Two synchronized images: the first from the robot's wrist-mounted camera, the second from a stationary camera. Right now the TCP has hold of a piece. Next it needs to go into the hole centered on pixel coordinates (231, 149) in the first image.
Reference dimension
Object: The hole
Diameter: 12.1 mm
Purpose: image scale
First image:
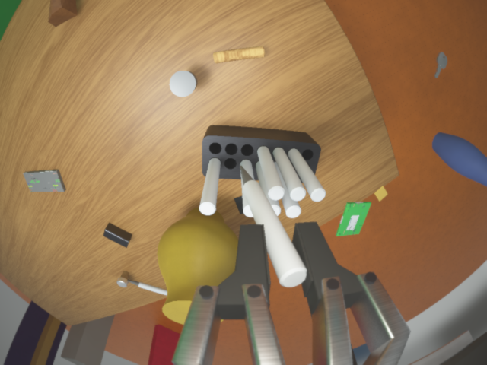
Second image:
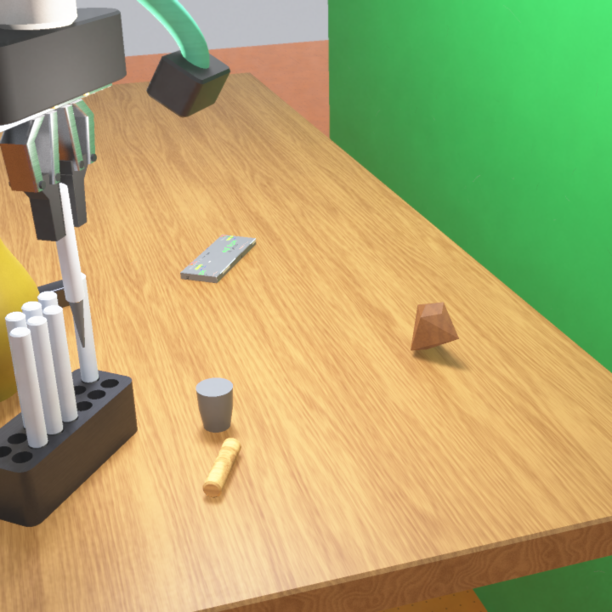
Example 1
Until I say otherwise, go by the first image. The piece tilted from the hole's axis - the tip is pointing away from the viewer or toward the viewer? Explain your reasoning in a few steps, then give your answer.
Tip at [241, 166]
50 mm back along its center line: [256, 198]
If it were straight, that would be at [243, 203]
The difference has a component of 4.4 px toward the viewer
At about 1.39 px/mm, that's 4.4 / 1.39 = 3.2 mm
Its rear end leans asin(3.2 / 50) = 4° that way, so its tip points away from the viewer
=> Away

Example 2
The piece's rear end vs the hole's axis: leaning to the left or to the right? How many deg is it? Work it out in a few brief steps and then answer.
Tip at [241, 166]
50 mm back along its center line: [256, 198]
If it were straight, that would be at [243, 203]
The difference has a component of 12.4 px to the right
At about 1.7 px/mm, that's 12.4 / 1.7 = 7.3 mm
Its rear end leans asin(7.3 / 50) = 8° that way, so its tip points to the left
=> Right, 8°

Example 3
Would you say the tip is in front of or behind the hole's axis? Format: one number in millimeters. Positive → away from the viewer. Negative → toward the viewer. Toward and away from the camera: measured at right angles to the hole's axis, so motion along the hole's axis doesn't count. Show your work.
The first image: tip at [241, 166], hole at [231, 149]
The second image: tip at [83, 346], hole at [96, 394]
Let g be the gap along the axis, d the offset away from the first image's camera, and s the offset to the right in the first image
s ≈ 7.9 mm
In the first image it looks 13.5 mm out along the axis: 0.36 g + 0.93 d - 0.05 s = 13.5
In the second image it looks 30.4 mm out along the axis: 0.87 g + 0.26 d - 0.42 s = 30.4
Solving: g = 38.8 mm, d = -0.1 mm
=> -0.1

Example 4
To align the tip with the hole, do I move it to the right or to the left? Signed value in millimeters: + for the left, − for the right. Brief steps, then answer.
Tip at [241, 166], hole at [231, 149]
Gap along the axis ≈ 38.9 mm
Pushed straight in, it lands at [239, 148]
Its miss has a component of 8.3 px to the right
Scale that way ≈ 1.06 px/mm
Offset = 8.3 / 1.06 = 7.8 mm
=> +7.8
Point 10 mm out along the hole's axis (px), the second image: [94, 381]
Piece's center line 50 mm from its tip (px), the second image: [72, 279]
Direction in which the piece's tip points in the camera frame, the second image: [0.01, 0.82, 0.57]
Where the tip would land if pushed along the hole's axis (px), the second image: [91, 400]

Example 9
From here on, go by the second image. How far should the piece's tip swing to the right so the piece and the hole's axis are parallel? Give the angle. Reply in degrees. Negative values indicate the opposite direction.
-1
